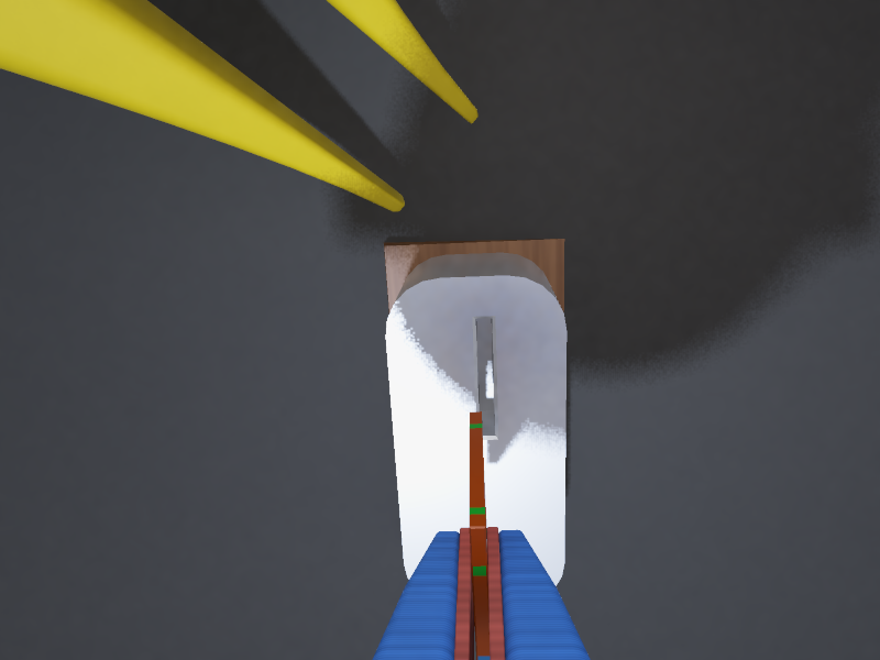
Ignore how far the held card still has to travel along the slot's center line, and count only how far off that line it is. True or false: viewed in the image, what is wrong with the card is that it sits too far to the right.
False
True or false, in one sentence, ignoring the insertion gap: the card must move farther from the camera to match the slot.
False, it must not move farther from the camera.
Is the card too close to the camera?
No.
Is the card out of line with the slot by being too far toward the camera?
No
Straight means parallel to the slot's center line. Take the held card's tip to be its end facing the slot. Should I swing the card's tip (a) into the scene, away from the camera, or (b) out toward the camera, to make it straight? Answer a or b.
a
